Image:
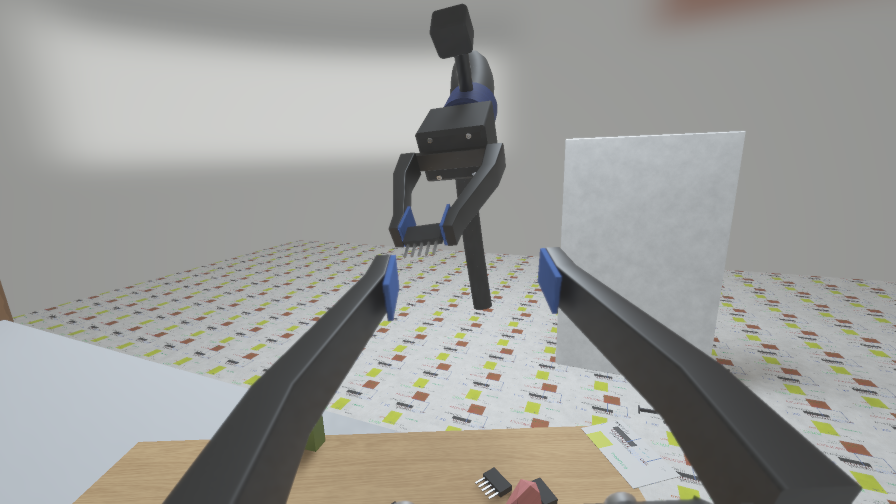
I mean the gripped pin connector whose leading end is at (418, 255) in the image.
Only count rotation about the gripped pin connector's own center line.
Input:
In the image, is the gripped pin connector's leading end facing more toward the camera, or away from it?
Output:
Toward
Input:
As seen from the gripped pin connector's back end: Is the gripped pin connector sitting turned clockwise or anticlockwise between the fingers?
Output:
Clockwise
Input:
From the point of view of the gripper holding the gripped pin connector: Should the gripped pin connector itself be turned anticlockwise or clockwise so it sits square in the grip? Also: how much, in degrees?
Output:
Anticlockwise, 5 degrees
